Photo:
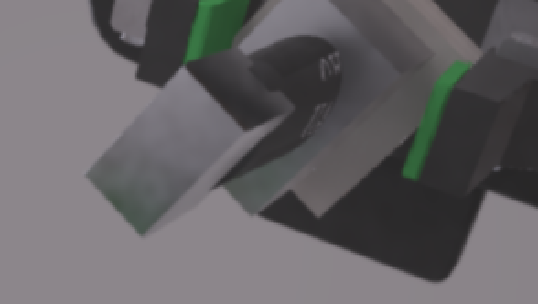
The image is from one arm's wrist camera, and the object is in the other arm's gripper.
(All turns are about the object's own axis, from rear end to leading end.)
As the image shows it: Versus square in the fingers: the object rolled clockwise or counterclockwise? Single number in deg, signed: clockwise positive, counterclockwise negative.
27
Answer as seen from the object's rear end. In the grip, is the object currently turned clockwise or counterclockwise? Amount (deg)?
27° counterclockwise
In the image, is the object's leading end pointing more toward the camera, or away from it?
toward
